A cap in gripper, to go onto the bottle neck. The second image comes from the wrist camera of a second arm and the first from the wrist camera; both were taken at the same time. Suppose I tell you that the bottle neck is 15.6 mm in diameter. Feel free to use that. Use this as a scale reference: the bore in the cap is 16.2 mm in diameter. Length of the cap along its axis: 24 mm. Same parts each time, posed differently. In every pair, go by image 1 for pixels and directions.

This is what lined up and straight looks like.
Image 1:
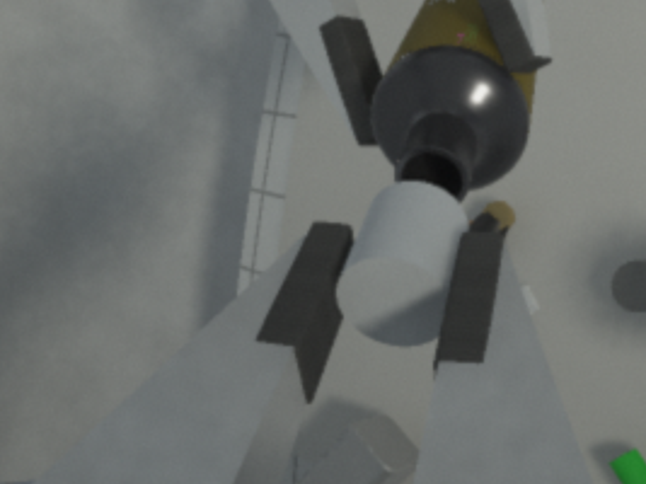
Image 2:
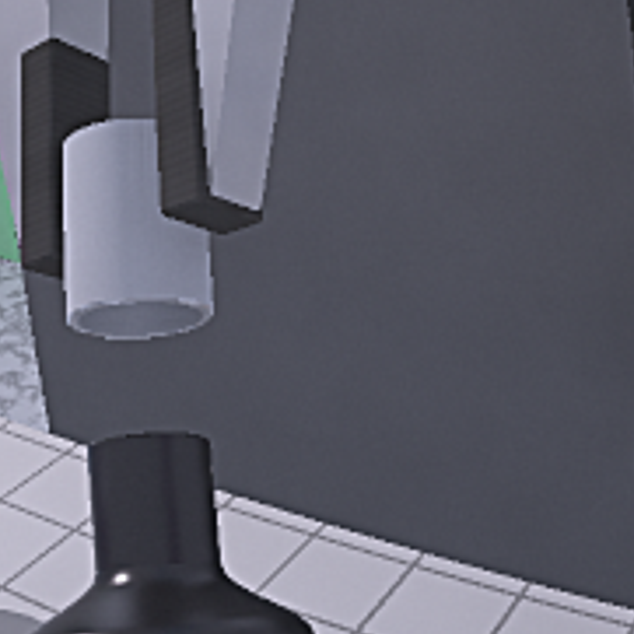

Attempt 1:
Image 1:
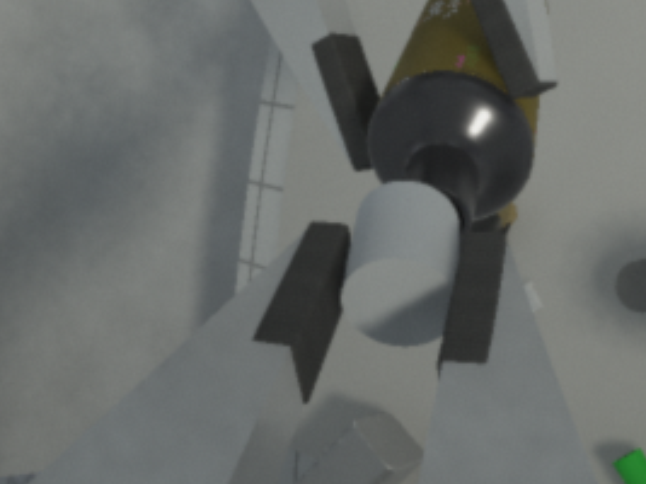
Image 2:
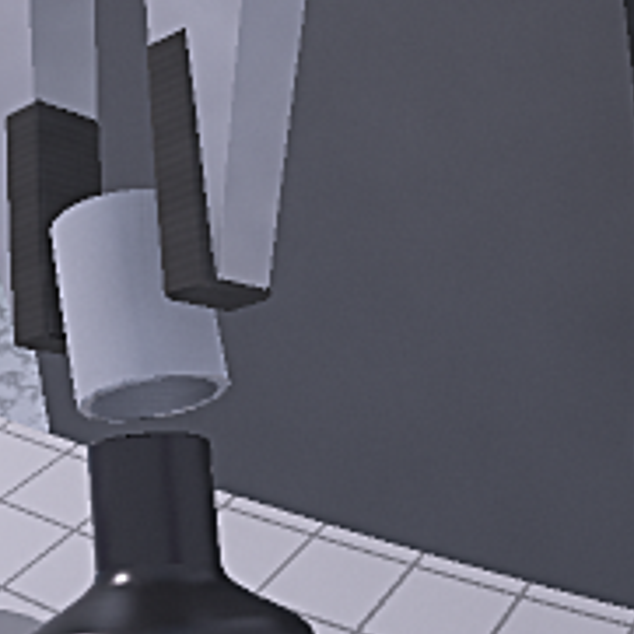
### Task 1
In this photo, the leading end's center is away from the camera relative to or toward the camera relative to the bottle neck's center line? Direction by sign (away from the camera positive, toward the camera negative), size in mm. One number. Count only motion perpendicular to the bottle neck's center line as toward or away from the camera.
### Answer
-1
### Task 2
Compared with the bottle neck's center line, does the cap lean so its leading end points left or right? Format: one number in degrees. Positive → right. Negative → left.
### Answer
-6
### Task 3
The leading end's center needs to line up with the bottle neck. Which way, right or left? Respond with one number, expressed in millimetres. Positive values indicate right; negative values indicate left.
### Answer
4
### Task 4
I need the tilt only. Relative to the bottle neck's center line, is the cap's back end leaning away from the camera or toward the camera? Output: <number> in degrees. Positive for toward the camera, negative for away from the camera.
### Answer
4

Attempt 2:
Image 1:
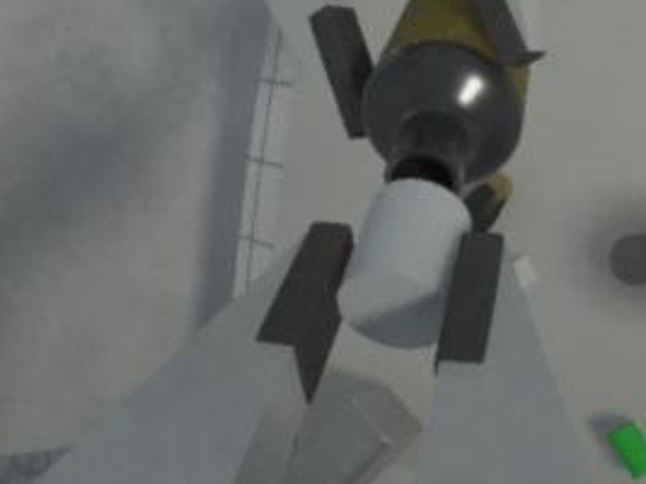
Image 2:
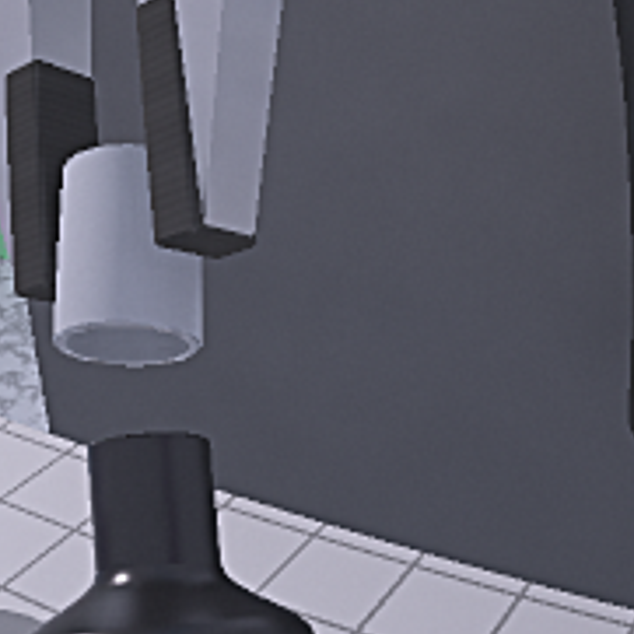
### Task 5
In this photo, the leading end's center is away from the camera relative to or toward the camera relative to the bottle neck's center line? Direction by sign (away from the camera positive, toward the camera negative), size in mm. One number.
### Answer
-1
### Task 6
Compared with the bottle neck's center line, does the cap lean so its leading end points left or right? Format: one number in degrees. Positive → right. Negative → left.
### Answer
0
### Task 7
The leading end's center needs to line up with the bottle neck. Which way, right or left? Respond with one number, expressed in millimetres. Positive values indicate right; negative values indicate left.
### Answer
-2
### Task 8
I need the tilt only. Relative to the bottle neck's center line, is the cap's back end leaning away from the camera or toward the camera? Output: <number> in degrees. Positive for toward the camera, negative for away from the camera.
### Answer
-5
